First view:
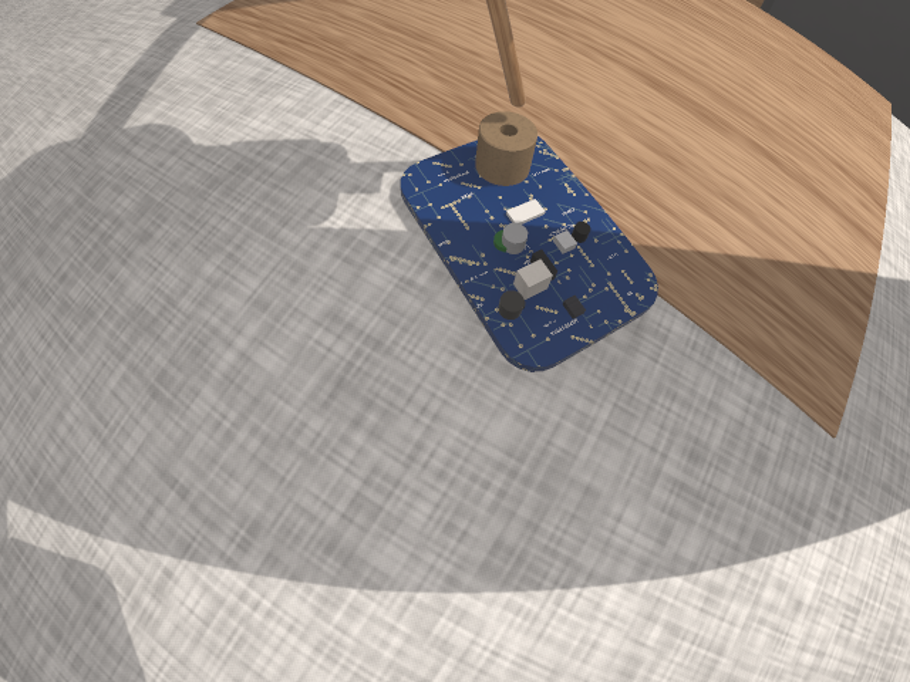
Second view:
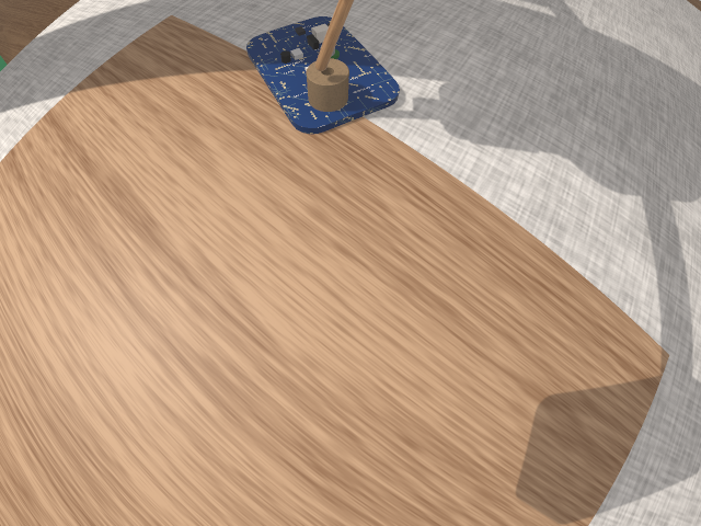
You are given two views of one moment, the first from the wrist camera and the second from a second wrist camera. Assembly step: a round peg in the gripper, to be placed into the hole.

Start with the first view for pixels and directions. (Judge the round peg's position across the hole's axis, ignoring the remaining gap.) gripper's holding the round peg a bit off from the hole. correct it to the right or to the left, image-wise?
to the left
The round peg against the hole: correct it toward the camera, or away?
toward the camera
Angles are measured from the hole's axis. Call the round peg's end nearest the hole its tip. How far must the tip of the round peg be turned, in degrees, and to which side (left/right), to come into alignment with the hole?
16 degrees, left
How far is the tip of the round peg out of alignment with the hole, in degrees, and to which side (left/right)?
16 degrees, right
